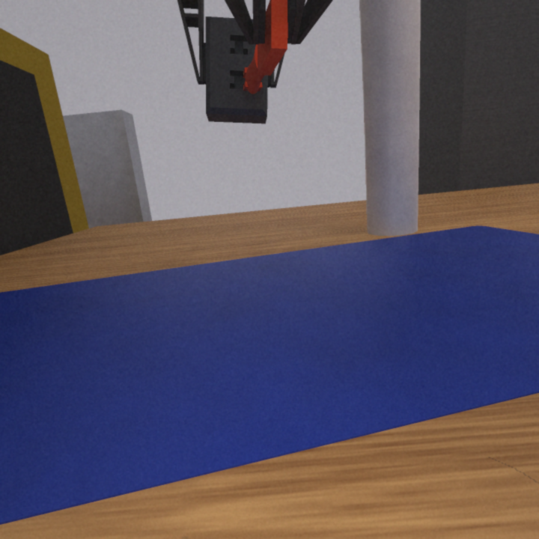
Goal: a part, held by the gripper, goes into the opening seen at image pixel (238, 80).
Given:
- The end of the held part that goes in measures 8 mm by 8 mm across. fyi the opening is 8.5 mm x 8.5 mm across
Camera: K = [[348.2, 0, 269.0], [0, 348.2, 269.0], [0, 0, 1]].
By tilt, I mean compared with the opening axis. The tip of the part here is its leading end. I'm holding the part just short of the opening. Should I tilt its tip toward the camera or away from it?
Toward the camera.

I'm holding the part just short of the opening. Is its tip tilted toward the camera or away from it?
Away from the camera.

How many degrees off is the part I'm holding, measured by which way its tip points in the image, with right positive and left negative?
-6°

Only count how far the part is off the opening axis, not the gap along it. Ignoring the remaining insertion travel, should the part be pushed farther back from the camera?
Yes.

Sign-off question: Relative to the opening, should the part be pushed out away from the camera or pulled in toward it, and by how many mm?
Out away from the camera, 1 mm

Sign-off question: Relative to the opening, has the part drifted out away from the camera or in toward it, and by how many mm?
In toward the camera, 1 mm

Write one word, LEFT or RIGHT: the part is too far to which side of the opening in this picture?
RIGHT

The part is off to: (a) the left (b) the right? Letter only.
b

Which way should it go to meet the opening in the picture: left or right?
Left
